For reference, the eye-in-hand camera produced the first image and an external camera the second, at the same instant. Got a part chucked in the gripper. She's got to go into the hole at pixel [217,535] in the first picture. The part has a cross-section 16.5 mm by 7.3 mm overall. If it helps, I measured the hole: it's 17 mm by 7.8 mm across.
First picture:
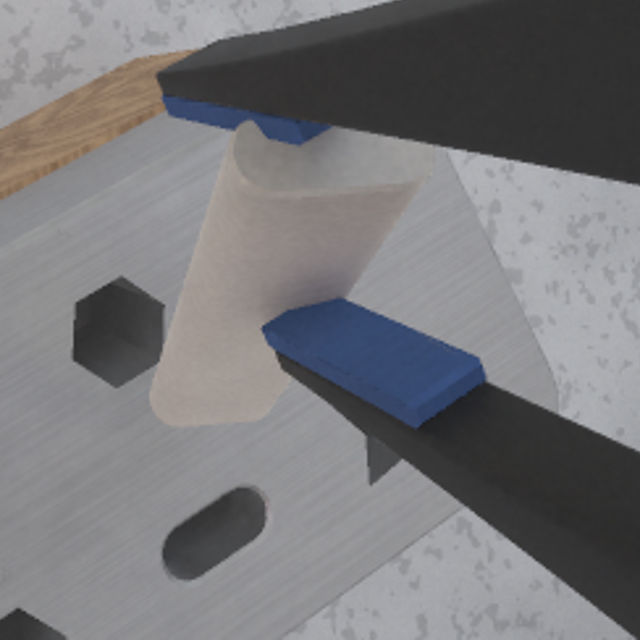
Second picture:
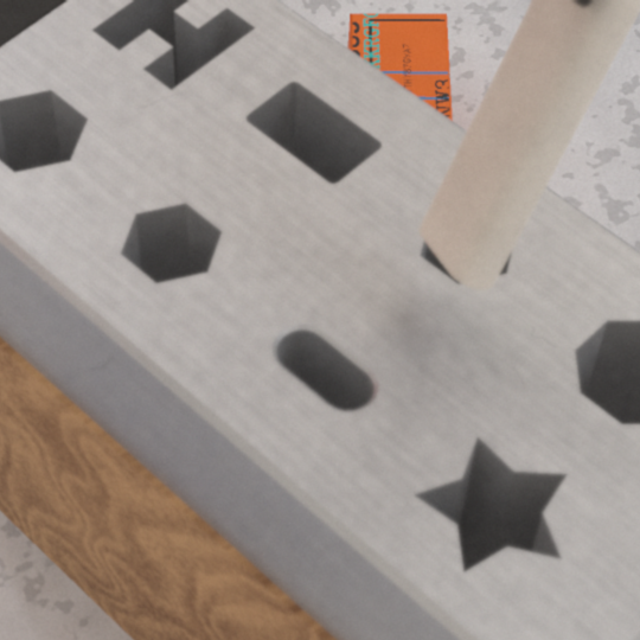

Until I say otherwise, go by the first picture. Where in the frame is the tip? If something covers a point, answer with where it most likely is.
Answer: (211, 396)
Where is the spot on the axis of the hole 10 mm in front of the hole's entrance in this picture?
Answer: (249, 561)
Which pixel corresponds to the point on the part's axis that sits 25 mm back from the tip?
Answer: (239, 339)
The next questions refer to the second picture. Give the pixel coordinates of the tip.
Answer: (454, 258)
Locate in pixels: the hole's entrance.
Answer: (325, 367)
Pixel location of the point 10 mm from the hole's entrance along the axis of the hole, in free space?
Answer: (327, 329)
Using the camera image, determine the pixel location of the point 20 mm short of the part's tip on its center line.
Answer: (514, 142)
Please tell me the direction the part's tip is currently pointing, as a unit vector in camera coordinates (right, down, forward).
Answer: [-0.33, 0.79, 0.52]
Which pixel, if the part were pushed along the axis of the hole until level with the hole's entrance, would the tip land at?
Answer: (447, 301)
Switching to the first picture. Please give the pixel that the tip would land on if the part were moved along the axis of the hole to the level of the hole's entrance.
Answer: (179, 379)
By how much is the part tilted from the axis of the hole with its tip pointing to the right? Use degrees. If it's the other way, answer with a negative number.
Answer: 14
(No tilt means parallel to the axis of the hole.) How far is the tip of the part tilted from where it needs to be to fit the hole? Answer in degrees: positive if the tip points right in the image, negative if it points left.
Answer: +14°
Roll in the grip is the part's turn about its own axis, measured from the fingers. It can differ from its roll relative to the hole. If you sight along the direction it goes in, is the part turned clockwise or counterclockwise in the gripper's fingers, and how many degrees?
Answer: Clockwise, 26 degrees
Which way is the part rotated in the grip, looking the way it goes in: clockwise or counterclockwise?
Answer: clockwise
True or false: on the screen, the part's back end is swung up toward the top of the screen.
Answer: True
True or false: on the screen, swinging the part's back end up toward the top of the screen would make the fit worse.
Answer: True
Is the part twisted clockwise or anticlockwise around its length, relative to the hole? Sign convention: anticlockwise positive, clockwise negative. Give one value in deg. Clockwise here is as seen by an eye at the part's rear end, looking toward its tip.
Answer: -26
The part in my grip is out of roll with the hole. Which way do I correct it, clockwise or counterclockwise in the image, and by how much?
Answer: Counterclockwise, by 26°.
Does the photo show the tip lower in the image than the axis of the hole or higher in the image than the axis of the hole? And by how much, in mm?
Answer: 21.6 mm higher
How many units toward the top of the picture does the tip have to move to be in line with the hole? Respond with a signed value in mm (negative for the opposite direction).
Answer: -21.6
